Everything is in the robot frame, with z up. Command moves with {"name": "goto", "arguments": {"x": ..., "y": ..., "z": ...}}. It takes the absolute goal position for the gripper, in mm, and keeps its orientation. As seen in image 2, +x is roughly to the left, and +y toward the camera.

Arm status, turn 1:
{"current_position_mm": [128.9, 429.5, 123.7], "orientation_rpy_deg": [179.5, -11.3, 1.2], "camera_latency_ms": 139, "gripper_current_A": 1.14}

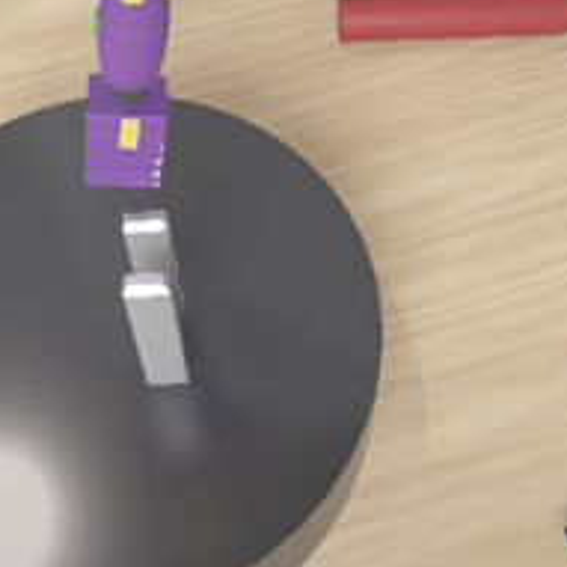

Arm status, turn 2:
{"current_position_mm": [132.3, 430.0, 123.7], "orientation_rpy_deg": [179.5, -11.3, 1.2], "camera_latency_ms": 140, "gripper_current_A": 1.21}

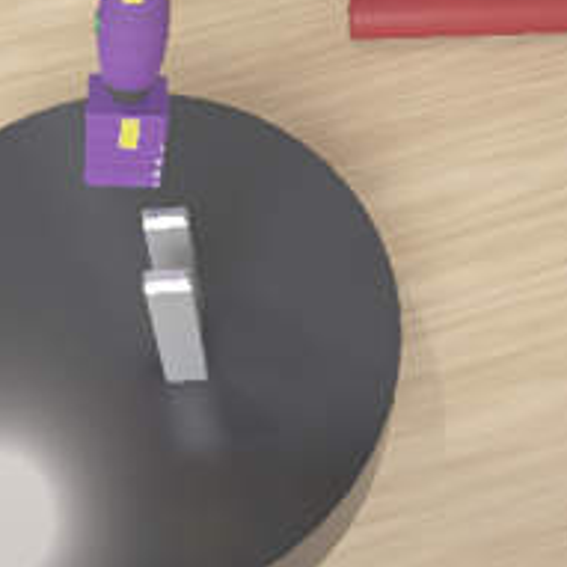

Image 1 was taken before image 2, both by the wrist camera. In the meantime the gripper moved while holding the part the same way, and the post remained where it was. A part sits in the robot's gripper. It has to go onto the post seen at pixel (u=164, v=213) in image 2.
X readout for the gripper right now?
132.3 mm
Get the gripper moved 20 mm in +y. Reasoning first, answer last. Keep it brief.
Now at [132.3, 430.0, 123.7]
Move by [0.0, 20.0, 0.0]
x: 132.3 + 0.0 = 132.3
y: 430.0 + 20.0 = 450.0
z: 123.7 + 0.0 = 123.7
Final answer: {"name": "goto", "arguments": {"x": 132.3, "y": 450.0, "z": 123.7}}
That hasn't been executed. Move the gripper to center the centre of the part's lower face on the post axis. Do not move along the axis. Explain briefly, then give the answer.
Now at [132.3, 430.0, 123.7]
Move by [-6.6, 7.2, 0.0]
x: 132.3 - 6.6 = 125.7
y: 430.0 + 7.2 = 437.2
z: 123.7 + 0.0 = 123.7
Final answer: {"name": "goto", "arguments": {"x": 125.7, "y": 437.2, "z": 123.7}}
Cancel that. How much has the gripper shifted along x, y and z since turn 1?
[3.4, 0.5, 0.0]
